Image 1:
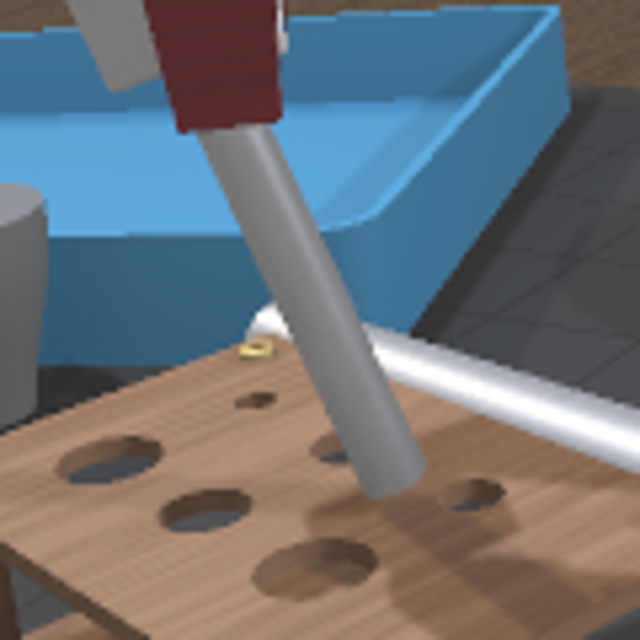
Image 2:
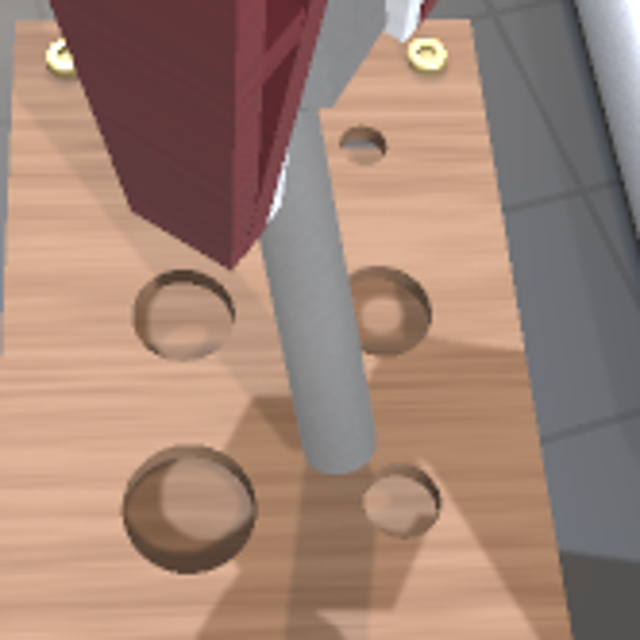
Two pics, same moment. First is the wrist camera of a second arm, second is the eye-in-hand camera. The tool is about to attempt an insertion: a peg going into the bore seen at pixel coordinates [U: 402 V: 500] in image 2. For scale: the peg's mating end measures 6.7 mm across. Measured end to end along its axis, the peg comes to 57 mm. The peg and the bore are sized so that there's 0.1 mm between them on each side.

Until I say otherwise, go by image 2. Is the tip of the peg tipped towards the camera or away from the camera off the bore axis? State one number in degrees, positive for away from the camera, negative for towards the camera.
-9
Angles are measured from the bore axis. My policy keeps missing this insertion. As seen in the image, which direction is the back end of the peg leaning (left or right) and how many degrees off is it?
Left, 15 degrees
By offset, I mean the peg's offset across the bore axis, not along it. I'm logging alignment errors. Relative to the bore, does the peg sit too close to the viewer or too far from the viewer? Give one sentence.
It sits too far from the viewer.
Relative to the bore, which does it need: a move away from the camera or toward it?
toward
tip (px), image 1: [396, 480]
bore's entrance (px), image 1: [470, 495]
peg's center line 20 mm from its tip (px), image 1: [312, 300]
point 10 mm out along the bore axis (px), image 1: [459, 400]
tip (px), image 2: [339, 443]
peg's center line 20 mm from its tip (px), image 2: [309, 287]
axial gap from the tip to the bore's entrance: 2.4 mm
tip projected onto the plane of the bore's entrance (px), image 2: [337, 455]
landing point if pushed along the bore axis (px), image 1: [399, 502]
